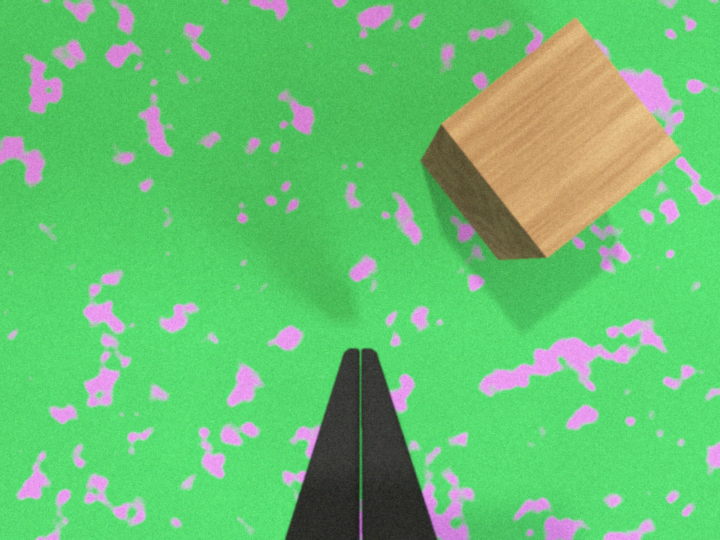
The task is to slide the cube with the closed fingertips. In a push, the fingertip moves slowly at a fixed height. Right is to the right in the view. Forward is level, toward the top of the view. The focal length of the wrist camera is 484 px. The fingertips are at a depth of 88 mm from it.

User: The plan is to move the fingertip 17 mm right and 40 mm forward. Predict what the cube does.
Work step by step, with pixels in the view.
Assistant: The push goes from (360, 355) to (452, 136).
In the view, it goes mostly up.
The center of mass is at (531, 157). Projected to the push's height, it's at (521, 163).
The push's line passes left of the center of mass.
Pushing up, left of the center of mass, turns it clockwise.
Answer: It slides, and turns clockwise by about 25° (seen from above).
